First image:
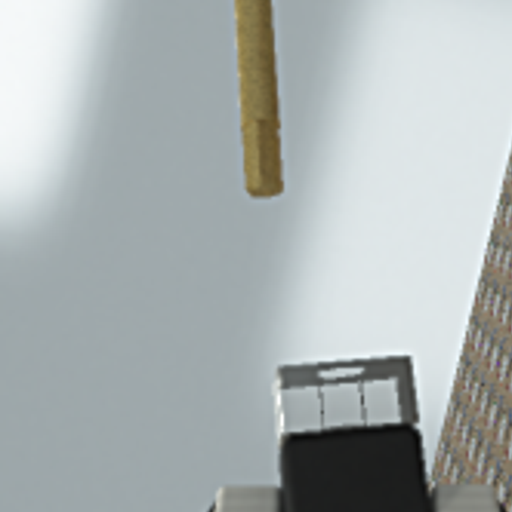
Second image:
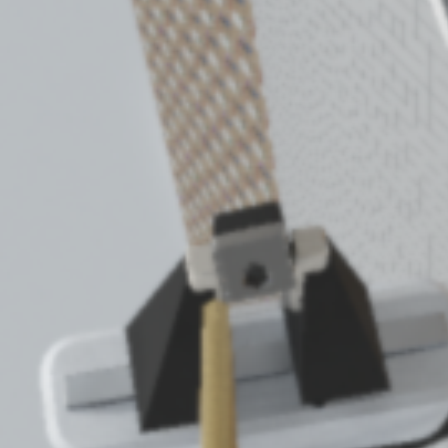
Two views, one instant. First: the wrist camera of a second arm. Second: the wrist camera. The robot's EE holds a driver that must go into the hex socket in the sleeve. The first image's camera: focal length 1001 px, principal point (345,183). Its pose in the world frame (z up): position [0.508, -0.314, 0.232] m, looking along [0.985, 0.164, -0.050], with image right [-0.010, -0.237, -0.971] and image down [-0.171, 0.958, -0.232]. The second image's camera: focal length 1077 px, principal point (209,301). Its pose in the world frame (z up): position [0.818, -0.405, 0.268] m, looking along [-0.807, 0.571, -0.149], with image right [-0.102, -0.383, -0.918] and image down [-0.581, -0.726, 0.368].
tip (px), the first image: (264,192)
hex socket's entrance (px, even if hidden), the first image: (339,373)
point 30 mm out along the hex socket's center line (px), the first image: (316,155)
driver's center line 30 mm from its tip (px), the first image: (253,7)
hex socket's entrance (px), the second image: (256,277)
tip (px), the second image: (216,311)
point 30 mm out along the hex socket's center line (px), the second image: (260,337)
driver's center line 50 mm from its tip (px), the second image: (219,446)
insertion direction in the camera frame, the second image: [0.02, -0.41, 0.91]
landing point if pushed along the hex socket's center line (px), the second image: (217,259)
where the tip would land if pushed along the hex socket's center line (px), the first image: (280,386)

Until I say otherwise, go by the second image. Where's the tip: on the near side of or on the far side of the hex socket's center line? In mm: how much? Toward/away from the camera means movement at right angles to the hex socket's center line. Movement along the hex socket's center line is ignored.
near side, 4.4 mm

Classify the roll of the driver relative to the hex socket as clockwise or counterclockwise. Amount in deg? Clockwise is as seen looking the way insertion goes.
Can't tell exactly from this view: somewhere between 32 degrees clockwise and 1 degree counterclockwise. I'd look again from closer, or from another side.

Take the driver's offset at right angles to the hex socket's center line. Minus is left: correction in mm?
8.4 mm

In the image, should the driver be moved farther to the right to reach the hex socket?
Yes

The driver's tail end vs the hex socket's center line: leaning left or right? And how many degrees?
right, 1 degree

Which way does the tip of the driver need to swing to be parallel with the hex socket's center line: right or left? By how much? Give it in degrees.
right, 1 degree
